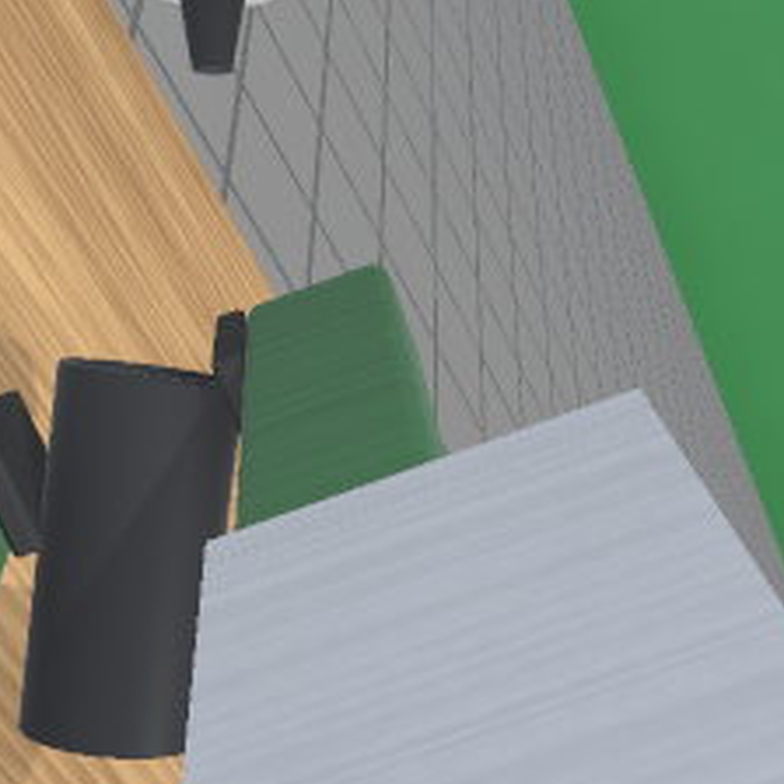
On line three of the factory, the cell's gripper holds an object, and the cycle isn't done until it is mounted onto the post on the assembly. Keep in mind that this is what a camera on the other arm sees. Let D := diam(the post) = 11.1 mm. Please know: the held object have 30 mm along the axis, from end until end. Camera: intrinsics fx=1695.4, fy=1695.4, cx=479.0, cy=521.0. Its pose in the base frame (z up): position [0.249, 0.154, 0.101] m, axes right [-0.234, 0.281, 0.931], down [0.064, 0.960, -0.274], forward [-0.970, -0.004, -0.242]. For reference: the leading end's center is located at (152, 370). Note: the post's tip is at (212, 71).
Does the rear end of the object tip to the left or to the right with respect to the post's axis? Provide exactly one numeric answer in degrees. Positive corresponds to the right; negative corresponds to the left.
-6.7
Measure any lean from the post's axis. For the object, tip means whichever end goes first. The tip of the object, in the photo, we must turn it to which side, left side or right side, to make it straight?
left
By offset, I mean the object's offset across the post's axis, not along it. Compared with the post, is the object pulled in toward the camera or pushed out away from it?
Pulled in
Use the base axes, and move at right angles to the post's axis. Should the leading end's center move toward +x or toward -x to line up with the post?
-x
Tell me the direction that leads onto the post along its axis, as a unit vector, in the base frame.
[0.00, -0.95, 0.30]
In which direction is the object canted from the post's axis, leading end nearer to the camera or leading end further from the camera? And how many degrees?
Nearer, 4.7°
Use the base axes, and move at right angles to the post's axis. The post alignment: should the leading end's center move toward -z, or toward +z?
+z
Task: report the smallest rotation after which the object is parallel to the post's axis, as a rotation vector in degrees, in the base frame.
[8, 0, -2]
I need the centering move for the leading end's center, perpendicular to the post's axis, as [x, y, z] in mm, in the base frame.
[-4.5, 1.0, 3.2]
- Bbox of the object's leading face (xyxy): [58, 357, 244, 383]
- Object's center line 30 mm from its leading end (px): (111, 728)
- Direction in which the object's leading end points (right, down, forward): [0.14, -0.98, -0.13]
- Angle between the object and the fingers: 76.6°
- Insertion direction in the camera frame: [0.01, -1.00, -0.07]
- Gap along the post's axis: 25 mm
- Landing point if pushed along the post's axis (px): (151, 61)
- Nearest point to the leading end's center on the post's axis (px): (212, 371)
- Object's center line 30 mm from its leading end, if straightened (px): (153, 736)
